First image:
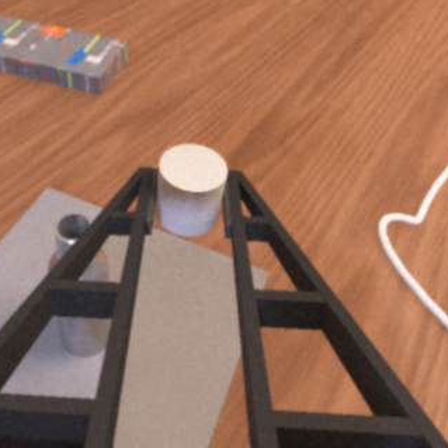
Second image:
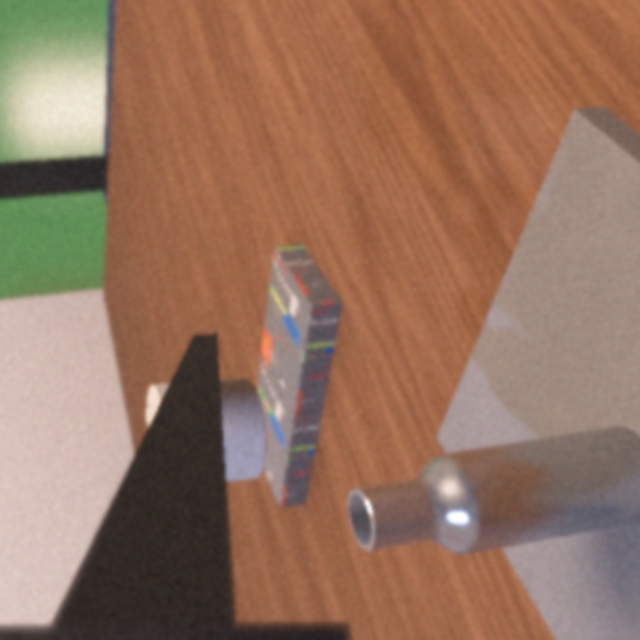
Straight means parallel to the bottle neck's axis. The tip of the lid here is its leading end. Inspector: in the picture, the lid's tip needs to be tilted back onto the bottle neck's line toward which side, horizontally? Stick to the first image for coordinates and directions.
Right

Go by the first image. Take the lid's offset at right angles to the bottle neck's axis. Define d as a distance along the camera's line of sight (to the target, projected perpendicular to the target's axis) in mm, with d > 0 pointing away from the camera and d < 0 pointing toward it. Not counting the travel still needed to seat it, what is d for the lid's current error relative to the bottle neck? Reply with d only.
-23.2

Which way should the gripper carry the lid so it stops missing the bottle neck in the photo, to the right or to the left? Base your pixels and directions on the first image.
It should carry it to the left.

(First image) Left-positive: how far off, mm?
-35.2 mm
